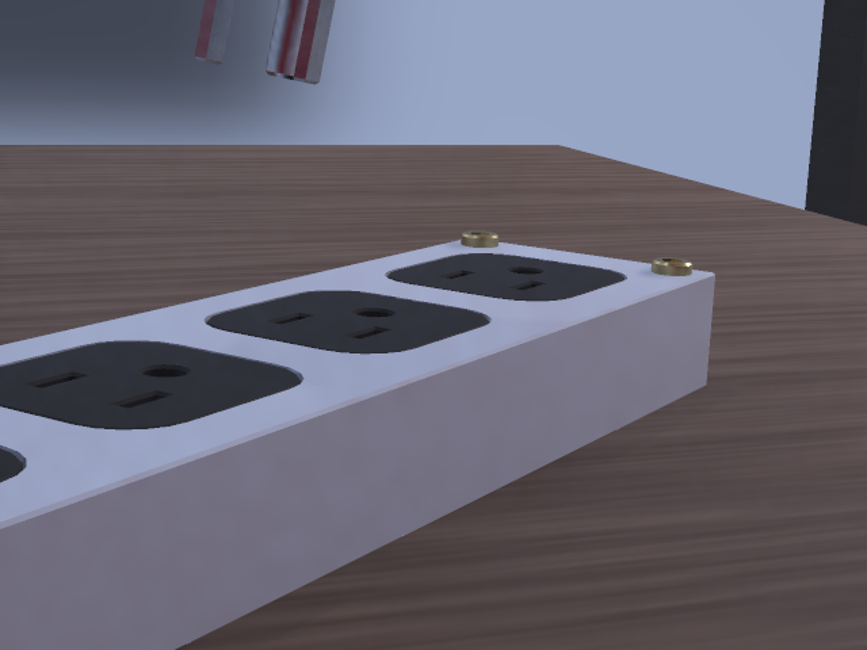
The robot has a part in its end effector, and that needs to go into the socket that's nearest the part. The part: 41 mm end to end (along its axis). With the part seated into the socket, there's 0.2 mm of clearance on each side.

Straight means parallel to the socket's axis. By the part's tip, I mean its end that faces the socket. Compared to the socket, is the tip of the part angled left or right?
Left.

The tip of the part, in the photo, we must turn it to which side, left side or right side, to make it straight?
right

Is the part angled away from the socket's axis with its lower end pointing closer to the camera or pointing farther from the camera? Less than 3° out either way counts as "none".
closer

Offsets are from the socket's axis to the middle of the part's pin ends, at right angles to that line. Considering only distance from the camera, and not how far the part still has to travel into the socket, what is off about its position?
It is too close to the camera

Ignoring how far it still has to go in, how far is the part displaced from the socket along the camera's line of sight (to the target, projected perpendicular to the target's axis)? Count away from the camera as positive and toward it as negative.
-9.8 mm

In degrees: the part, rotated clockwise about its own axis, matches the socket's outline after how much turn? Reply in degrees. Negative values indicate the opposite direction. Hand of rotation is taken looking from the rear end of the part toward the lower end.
19.6

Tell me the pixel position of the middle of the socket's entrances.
[350, 319]

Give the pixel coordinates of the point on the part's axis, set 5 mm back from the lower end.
[276, 35]

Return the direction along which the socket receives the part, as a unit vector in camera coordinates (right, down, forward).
[-0.04, 0.98, 0.22]

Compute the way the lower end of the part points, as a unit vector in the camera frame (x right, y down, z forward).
[-0.20, 0.97, 0.13]

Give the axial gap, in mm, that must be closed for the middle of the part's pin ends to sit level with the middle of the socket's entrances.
33.2 mm

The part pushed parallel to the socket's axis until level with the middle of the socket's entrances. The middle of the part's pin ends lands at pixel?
[263, 332]

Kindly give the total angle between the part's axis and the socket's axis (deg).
10.5°
